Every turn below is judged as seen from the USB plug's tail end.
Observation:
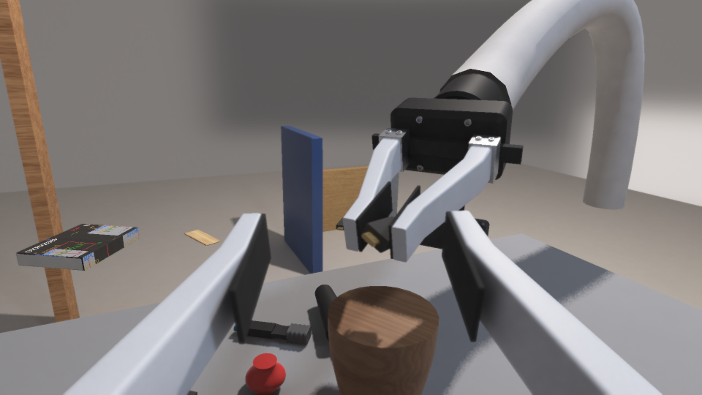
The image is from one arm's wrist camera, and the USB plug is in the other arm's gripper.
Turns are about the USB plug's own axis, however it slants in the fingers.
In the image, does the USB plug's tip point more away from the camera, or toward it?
Toward
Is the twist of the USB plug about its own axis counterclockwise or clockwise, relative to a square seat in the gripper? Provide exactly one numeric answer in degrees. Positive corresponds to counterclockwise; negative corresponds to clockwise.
30
